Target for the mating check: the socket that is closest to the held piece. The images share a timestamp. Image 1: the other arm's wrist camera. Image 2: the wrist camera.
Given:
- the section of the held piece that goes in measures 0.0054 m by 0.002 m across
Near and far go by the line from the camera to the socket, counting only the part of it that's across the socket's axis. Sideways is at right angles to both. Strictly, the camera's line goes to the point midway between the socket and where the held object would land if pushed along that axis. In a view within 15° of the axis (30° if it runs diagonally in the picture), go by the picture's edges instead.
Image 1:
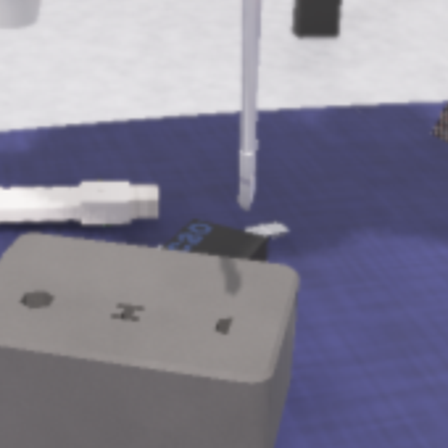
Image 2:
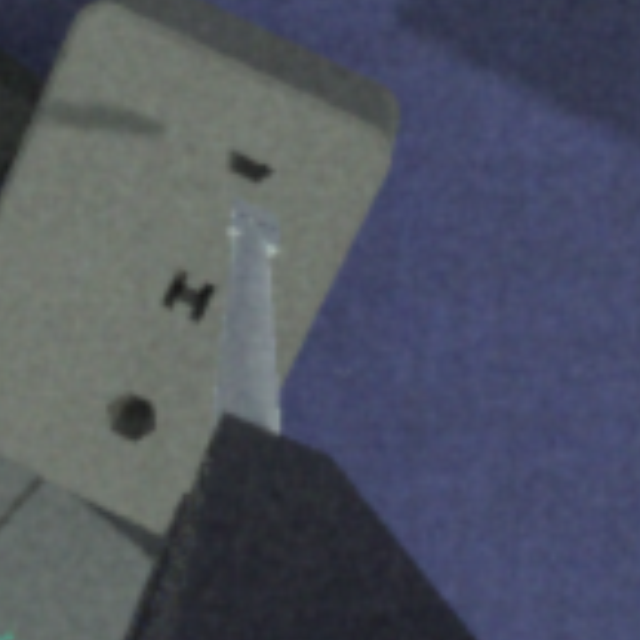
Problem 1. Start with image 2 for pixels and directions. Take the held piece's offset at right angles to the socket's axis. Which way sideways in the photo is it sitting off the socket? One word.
right
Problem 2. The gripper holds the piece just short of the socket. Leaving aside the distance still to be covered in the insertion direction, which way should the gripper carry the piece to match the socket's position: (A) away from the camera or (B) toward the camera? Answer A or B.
A
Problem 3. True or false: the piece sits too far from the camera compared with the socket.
False
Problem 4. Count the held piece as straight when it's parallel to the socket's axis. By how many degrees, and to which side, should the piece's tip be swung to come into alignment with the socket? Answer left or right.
8 degrees, right
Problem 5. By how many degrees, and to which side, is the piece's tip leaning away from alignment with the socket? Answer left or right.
8 degrees, left
